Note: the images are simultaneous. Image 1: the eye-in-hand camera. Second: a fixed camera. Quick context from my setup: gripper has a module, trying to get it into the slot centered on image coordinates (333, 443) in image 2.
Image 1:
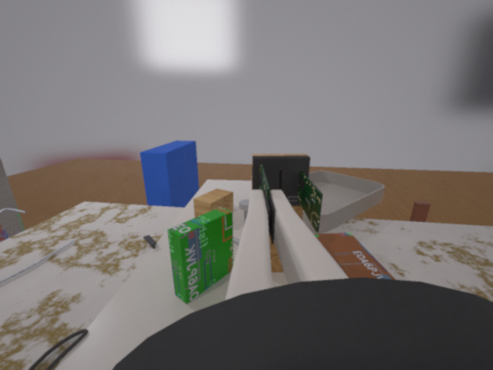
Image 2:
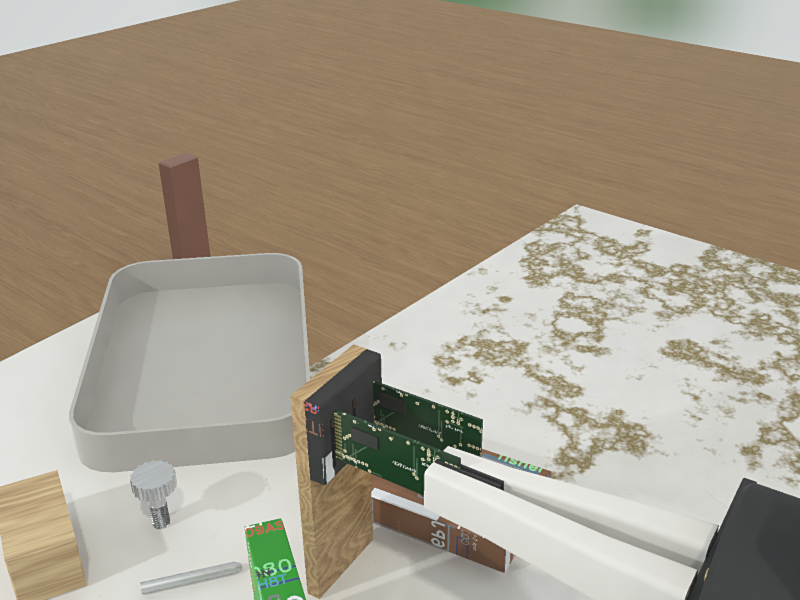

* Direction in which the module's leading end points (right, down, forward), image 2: [-0.85, -0.26, 0.46]
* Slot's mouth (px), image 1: (260, 185)
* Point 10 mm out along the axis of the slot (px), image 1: (261, 189)
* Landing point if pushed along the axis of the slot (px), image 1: (260, 179)
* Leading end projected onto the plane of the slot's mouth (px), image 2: (332, 432)
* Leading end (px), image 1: (260, 179)
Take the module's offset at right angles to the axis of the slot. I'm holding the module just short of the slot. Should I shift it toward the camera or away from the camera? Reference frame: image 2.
I should shift it away from the camera.
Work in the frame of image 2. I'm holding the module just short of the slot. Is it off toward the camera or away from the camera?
It's off toward the camera.
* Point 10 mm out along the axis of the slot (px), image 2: (351, 451)
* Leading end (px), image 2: (335, 434)
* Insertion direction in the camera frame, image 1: [0.00, -0.33, 0.94]
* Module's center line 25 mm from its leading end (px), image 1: (262, 189)
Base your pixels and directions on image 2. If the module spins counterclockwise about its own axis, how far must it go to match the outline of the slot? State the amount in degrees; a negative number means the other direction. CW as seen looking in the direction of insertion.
0
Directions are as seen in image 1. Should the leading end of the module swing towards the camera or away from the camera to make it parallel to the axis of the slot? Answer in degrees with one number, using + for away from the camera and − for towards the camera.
0
